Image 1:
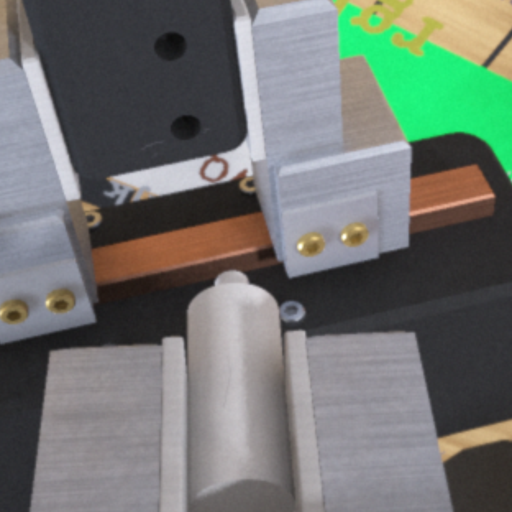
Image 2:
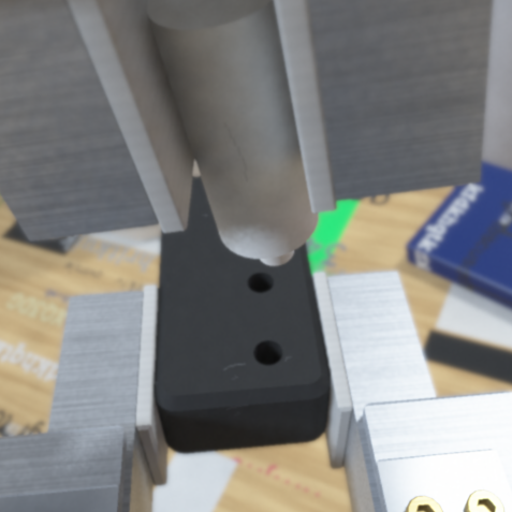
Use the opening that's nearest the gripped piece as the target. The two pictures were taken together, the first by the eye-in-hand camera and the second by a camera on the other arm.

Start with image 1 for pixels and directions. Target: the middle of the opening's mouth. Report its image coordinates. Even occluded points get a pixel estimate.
(185, 127)
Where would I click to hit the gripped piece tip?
(231, 281)
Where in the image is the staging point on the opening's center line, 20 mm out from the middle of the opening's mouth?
(208, 212)
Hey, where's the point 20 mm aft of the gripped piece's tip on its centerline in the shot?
(237, 400)
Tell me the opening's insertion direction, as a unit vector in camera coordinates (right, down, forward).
[-0.23, -0.67, 0.70]
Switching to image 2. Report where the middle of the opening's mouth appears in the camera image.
(268, 352)
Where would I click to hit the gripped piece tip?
(276, 252)
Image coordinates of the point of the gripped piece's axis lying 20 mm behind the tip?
(245, 127)
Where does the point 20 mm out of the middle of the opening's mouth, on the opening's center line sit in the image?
(266, 271)
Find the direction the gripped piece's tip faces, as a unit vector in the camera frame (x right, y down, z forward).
[0.17, 0.71, 0.68]
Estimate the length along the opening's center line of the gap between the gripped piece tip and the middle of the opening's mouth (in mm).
29.3 mm
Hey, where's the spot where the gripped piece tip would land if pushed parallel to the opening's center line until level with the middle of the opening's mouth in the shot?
(277, 379)
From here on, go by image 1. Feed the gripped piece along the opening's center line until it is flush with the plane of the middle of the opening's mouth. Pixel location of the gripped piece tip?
(196, 151)
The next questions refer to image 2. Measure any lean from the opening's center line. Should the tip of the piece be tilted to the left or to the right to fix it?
The tip should be tilted to the left.
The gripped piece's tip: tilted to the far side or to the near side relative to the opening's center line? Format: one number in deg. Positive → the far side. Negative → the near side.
1
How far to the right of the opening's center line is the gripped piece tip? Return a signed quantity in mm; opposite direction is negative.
1.4
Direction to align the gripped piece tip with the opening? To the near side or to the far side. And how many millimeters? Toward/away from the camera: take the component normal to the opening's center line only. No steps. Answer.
far side, 5.0 mm
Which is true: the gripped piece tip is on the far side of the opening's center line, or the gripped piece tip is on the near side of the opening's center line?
near side
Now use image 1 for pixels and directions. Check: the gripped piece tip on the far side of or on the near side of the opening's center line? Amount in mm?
far side, 5.1 mm
